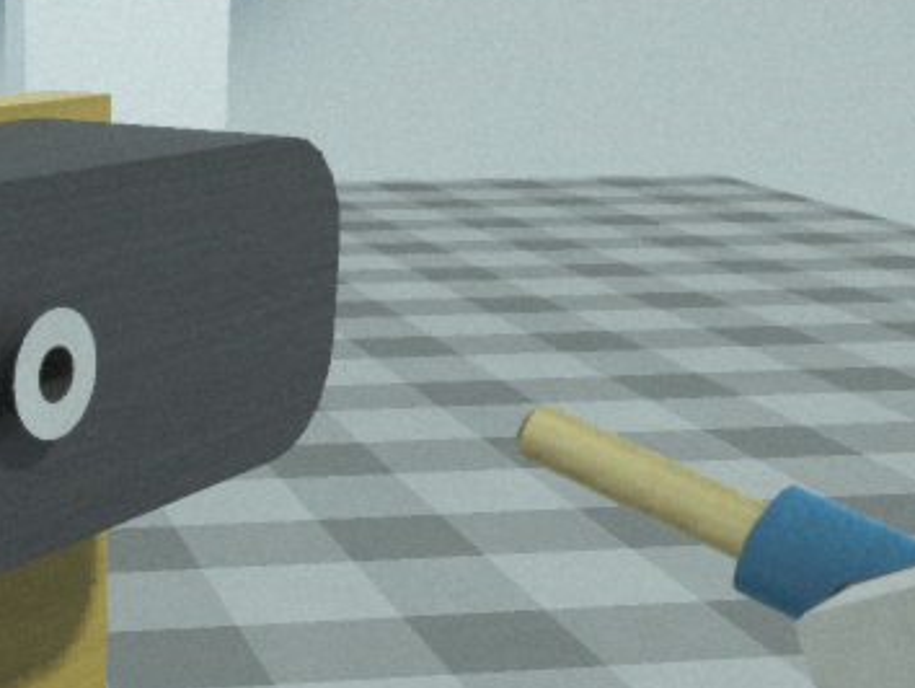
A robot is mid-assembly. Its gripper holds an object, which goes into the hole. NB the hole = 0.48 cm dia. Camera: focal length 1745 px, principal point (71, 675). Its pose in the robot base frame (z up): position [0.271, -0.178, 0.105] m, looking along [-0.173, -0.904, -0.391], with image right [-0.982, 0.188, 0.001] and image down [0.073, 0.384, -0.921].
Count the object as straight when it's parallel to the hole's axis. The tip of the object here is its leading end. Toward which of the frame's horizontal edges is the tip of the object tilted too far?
Toward the top edge

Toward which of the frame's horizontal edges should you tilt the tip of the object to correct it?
Toward the bottom edge

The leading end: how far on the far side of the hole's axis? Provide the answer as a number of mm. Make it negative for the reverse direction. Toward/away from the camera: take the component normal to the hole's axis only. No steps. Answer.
+1.2

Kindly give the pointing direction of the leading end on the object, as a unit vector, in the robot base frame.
[0.56, -0.80, 0.22]

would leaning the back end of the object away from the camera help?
yes

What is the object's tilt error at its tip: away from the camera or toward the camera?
The tip is off by 2° away from the camera.

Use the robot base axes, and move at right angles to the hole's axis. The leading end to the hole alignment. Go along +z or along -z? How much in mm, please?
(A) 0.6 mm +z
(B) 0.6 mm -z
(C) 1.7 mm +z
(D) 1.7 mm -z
D

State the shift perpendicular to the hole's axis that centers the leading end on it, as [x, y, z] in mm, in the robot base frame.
[1.3, 1.1, -1.7]

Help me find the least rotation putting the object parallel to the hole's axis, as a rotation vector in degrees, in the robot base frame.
[10, 9, 6]

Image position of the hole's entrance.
(56, 374)

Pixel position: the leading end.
(528, 428)

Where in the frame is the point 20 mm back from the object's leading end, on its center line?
(795, 552)

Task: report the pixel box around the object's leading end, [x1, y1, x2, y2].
[516, 409, 540, 446]

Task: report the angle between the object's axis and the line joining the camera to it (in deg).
66°

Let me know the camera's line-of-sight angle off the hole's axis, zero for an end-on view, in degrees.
53°

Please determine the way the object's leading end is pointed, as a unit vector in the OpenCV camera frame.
[-0.70, -0.47, 0.54]

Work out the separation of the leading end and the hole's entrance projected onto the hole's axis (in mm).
40.3 mm

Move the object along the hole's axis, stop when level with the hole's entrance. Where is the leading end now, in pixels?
(68, 349)

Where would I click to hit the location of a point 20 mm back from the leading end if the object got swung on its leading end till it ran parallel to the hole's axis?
(827, 478)

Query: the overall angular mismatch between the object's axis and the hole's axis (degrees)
14°
